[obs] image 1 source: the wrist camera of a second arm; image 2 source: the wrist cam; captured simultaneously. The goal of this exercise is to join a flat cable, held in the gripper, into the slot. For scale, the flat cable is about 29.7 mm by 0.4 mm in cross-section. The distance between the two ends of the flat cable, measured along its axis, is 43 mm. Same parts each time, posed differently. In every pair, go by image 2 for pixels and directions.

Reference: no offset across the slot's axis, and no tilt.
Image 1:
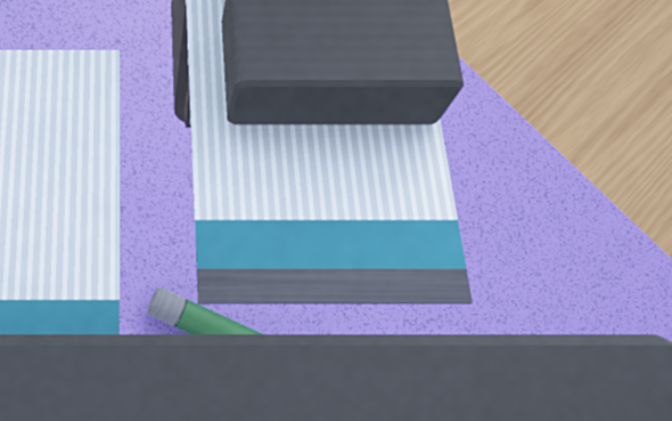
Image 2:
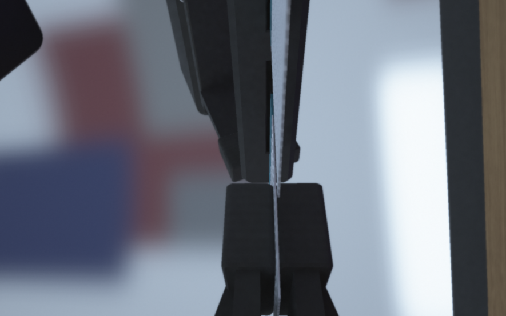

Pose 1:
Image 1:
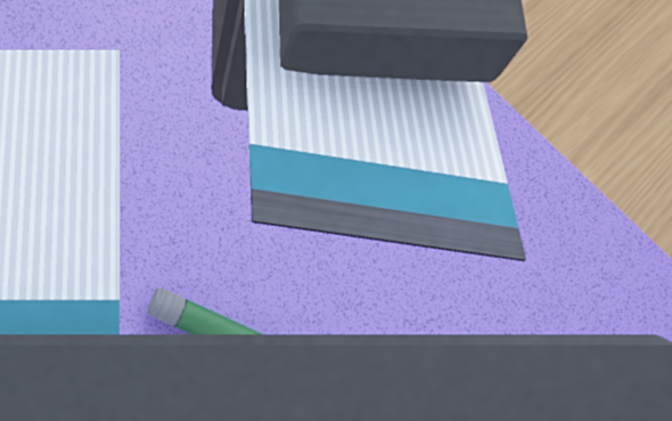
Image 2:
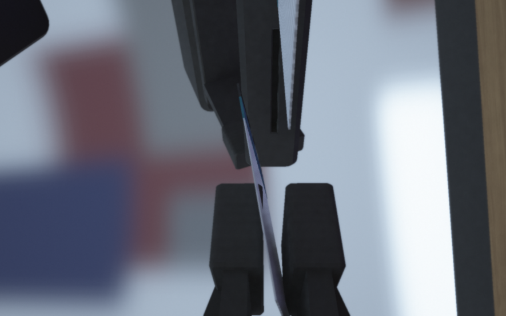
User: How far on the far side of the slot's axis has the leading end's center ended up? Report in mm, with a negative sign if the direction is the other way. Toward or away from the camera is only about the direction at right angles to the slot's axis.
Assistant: 4.6
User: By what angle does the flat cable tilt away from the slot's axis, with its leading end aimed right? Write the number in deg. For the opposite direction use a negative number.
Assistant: -8
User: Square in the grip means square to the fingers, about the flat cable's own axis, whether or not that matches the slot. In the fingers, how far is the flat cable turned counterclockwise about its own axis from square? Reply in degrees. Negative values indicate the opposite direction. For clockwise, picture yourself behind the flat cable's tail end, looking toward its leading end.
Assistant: 8
